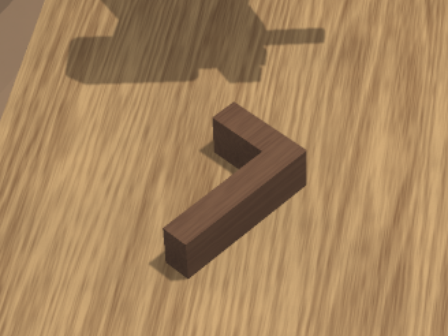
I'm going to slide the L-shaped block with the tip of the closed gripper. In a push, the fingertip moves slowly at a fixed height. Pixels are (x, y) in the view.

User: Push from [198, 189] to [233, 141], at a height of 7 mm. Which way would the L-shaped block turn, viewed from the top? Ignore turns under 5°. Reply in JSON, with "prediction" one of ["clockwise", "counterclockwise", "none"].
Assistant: {"prediction": "clockwise"}
